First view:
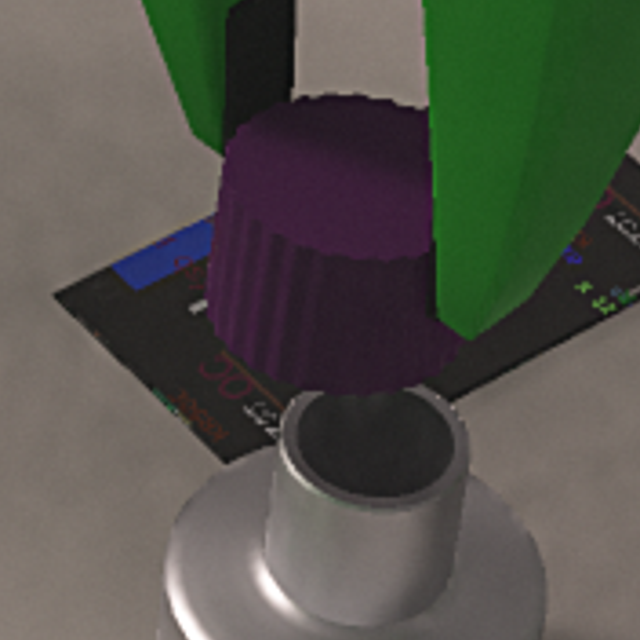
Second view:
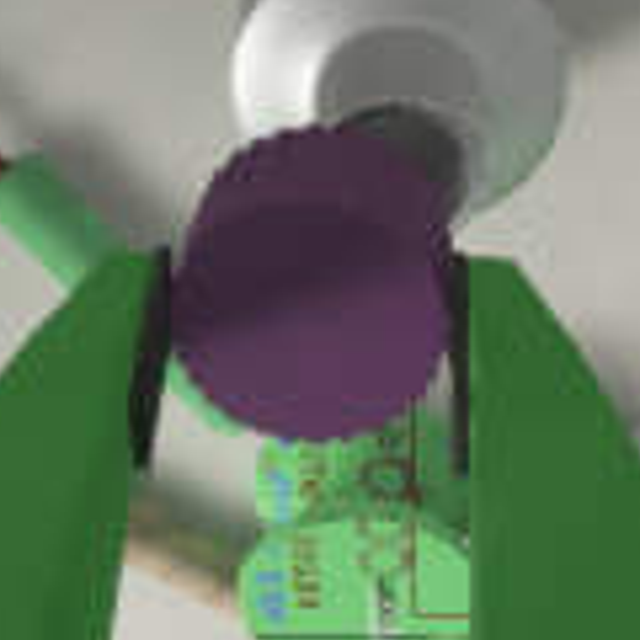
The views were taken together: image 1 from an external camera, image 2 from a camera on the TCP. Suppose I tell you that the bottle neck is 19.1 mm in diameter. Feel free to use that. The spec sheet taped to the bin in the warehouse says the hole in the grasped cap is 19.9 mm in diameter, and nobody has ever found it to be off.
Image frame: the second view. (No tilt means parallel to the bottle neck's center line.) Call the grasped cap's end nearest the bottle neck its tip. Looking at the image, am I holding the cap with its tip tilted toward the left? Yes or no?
No
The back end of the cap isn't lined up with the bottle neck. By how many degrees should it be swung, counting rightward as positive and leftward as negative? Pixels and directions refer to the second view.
+3°
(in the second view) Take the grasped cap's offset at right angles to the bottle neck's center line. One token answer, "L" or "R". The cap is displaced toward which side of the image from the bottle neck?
L
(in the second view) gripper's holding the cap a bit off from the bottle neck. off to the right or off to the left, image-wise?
to the left
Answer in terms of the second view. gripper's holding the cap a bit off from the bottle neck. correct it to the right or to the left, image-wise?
to the right
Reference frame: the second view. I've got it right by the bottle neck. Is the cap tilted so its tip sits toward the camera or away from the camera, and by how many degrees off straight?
Tip away from the camera, 5°
